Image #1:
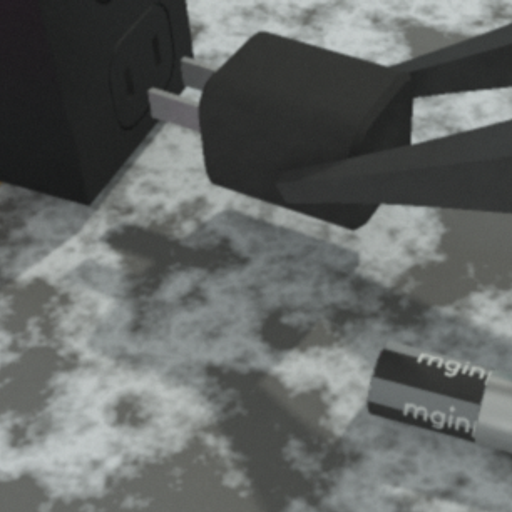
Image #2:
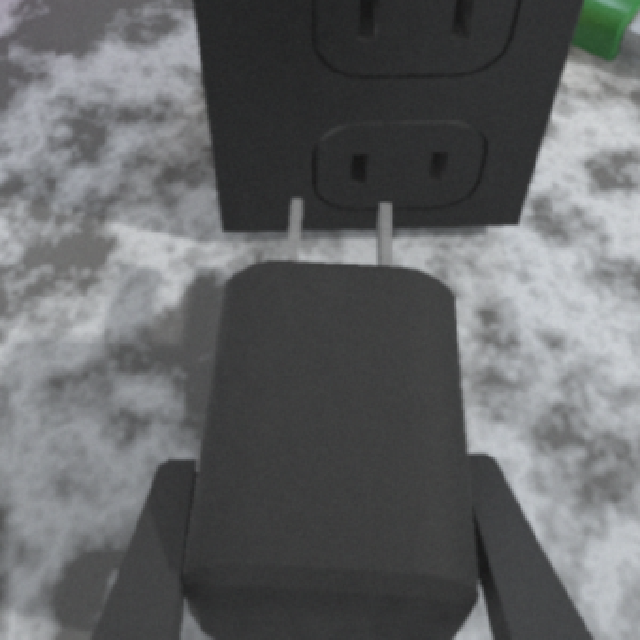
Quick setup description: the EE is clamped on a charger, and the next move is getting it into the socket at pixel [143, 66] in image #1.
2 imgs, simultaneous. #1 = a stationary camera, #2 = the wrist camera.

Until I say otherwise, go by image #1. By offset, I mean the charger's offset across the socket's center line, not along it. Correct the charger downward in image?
No

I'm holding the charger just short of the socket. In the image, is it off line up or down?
down

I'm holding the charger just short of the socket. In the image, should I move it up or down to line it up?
up

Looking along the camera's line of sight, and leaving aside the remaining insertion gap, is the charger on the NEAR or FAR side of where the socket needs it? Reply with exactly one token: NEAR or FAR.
NEAR

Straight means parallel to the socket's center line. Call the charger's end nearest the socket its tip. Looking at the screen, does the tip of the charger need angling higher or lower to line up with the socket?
Lower

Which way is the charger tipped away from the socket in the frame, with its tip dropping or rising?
rising

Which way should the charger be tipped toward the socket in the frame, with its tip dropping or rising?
dropping

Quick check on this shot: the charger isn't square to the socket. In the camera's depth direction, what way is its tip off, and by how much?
Away from the camera, 3°
